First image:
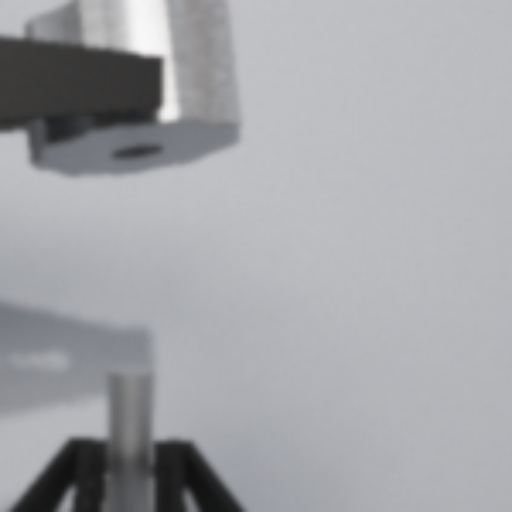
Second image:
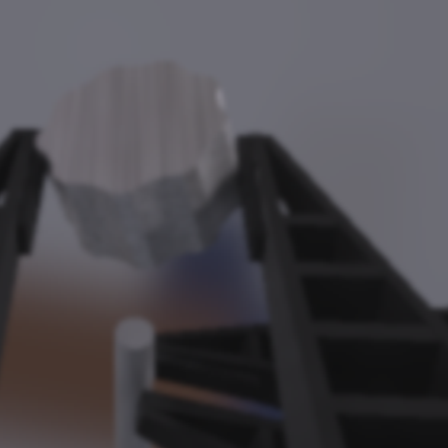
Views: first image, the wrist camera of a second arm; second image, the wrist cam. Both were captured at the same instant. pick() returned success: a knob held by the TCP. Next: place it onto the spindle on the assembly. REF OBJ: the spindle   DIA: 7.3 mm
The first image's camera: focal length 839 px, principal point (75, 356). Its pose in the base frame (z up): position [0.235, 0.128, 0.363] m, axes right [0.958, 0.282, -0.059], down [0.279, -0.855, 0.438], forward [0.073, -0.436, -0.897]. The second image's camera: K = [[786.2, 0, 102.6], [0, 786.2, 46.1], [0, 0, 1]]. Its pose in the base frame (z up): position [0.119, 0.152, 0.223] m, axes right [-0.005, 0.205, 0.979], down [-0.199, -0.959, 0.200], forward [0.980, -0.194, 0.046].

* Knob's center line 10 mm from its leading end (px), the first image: (128, 82)

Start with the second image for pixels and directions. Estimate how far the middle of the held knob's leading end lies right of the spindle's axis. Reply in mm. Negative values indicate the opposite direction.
2.7

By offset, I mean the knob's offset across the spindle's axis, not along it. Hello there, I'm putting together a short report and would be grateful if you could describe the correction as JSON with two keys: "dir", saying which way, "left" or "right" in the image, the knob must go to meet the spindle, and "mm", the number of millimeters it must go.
{"dir": "left", "mm": 2.7}

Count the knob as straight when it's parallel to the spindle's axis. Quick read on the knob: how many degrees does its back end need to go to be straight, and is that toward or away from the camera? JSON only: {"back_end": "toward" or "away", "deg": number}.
{"back_end": "away", "deg": 8}

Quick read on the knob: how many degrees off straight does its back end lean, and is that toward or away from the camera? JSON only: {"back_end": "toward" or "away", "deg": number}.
{"back_end": "toward", "deg": 8}

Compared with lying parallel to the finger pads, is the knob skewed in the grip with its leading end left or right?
Right
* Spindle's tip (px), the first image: (131, 369)
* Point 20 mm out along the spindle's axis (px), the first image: (134, 239)
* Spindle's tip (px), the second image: (134, 332)
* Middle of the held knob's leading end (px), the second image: (153, 196)
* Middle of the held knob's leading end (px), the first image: (136, 152)
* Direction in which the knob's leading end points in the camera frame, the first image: [0.12, 0.99, 0.01]

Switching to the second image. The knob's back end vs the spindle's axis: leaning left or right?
Left

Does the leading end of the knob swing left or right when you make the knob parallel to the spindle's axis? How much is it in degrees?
13 degrees left
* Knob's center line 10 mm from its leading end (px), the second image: (140, 153)
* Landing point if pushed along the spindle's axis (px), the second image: (149, 333)
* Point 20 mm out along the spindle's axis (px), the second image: (136, 252)
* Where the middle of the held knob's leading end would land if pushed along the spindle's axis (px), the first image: (131, 373)
